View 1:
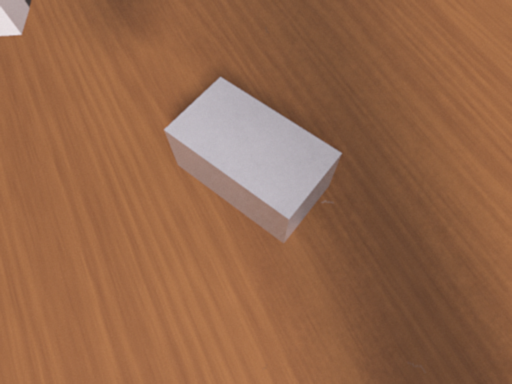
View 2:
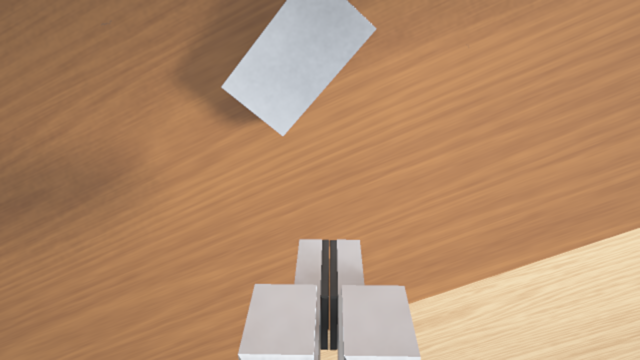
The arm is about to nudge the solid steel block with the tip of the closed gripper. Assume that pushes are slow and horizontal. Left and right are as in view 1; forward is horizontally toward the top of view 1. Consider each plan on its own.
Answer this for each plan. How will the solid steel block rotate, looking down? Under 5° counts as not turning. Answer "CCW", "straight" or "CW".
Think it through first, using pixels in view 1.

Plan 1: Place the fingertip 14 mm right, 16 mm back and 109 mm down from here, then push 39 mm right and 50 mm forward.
Center of mass: (251, 159)
Path: (159, 235) to (244, 143)
Looking along the push, its line passes 12 mm left of the center of mass.
Pushing on the left turns it clockwise.
Answer: CW

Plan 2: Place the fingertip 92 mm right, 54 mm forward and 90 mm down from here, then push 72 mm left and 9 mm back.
Center of mass: (251, 159)
Path: (321, 88) to (174, 103)
Looking along the push, its line passes 30 mm right of the center of mass.
Pushing on the right turns it counterclockwise.
Answer: CCW
